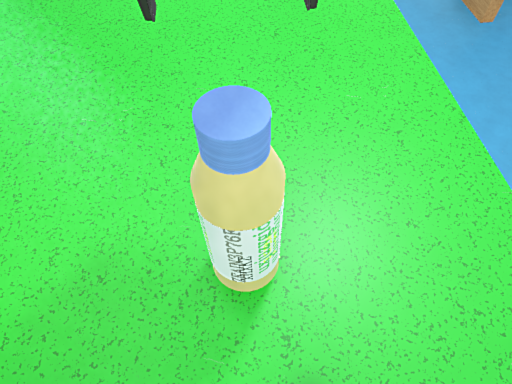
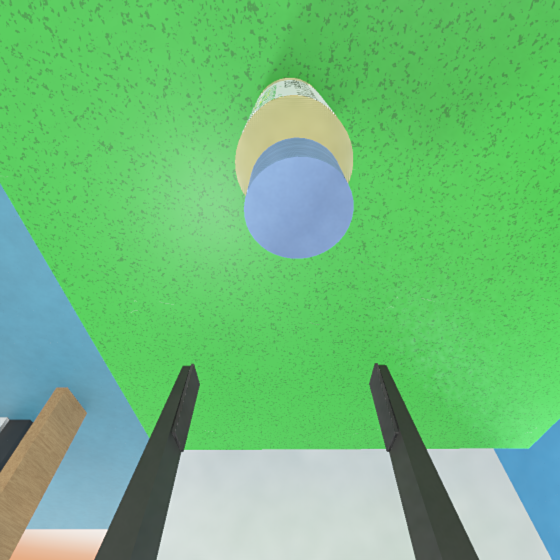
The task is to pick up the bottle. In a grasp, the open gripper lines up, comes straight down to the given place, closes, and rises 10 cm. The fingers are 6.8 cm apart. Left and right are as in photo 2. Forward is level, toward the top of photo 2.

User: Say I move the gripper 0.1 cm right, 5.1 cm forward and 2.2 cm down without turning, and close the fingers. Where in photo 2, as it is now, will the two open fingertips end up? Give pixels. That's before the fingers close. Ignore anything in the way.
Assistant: [190, 231] and [386, 229]

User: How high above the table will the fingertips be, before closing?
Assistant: 10.1 cm

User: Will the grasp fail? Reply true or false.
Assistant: true
